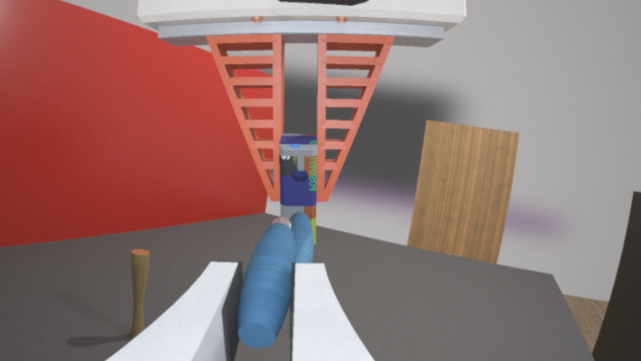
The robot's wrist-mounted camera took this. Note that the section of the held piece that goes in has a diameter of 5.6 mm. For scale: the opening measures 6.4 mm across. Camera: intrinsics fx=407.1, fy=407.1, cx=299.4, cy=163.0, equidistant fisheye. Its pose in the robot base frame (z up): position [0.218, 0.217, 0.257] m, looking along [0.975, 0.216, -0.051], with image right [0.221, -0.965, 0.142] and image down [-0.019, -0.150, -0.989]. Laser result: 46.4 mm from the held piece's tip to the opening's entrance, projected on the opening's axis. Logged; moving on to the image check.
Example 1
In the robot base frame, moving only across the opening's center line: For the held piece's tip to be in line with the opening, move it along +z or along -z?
-z

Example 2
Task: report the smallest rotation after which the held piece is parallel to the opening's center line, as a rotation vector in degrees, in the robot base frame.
[-1, 1, 2]

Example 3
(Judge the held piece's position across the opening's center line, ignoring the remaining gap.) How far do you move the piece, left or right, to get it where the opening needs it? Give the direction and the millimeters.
4.0 mm right

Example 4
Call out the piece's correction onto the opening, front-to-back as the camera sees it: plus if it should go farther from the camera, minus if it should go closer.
+3.2 mm

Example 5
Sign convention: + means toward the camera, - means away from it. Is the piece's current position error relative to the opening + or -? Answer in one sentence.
The error is +.

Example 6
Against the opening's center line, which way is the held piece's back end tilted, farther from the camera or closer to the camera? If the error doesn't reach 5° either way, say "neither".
neither

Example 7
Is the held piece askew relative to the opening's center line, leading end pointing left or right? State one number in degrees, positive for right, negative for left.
2

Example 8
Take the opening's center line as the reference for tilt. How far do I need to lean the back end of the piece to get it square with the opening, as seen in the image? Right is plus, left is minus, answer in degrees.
2°

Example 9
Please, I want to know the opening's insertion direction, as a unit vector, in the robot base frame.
[0.92, 0.22, 0.31]

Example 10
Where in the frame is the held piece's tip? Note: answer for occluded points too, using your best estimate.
(281, 224)

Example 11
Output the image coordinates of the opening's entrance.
(299, 175)

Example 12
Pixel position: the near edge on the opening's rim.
(300, 168)

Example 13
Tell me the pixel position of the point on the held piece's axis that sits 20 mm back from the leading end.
(272, 265)

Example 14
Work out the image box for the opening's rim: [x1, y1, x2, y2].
[291, 168, 307, 182]

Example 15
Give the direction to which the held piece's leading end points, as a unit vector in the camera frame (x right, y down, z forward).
[0.08, -0.38, 0.92]

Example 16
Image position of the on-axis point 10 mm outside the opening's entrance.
(298, 185)

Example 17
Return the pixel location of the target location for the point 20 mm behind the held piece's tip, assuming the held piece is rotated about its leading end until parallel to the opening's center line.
(276, 263)

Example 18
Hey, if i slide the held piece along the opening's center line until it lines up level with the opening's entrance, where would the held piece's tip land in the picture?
(290, 166)

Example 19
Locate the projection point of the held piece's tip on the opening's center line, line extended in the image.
(294, 235)

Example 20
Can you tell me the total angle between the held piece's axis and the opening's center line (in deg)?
3
